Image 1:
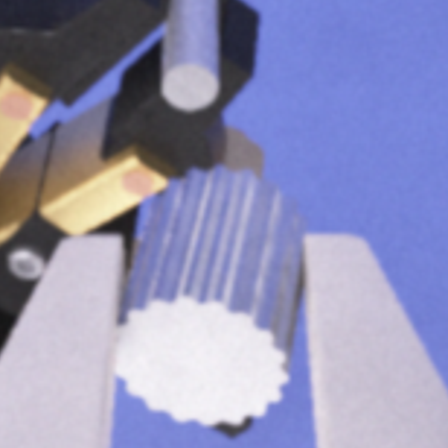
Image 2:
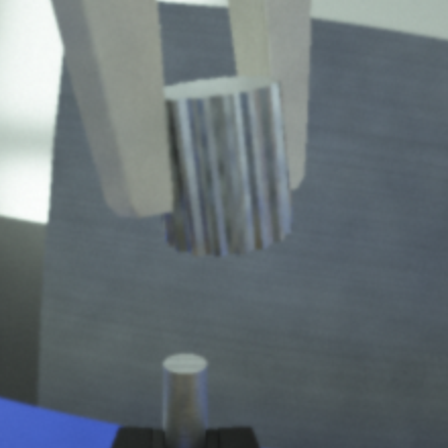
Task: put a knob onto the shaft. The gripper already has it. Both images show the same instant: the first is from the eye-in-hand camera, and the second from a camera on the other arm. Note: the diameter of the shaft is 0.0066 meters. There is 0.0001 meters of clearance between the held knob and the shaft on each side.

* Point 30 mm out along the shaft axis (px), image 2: (185, 164)
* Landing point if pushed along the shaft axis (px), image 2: (225, 364)
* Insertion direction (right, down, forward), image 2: [0.00, 0.98, 0.18]
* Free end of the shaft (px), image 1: (190, 87)
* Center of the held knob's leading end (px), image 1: (229, 230)
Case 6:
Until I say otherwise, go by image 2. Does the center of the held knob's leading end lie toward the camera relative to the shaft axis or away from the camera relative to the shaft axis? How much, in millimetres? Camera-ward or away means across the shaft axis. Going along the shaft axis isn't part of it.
Toward, 0.1 mm
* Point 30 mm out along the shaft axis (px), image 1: (187, 259)
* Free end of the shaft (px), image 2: (185, 363)
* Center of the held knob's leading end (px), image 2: (228, 230)
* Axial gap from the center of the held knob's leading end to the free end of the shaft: 20.8 mm
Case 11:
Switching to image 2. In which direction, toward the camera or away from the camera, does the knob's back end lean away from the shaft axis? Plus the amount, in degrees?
Toward, 7°
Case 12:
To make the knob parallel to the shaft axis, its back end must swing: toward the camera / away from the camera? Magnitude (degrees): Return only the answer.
Away, 7°
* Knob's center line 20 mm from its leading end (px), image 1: (197, 362)
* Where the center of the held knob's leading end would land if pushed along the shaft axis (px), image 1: (227, 115)
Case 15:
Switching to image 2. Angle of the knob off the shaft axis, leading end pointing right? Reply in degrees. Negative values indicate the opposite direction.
7
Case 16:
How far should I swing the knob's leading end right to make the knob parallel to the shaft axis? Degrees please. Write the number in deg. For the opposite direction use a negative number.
-7
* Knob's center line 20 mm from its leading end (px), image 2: (212, 88)
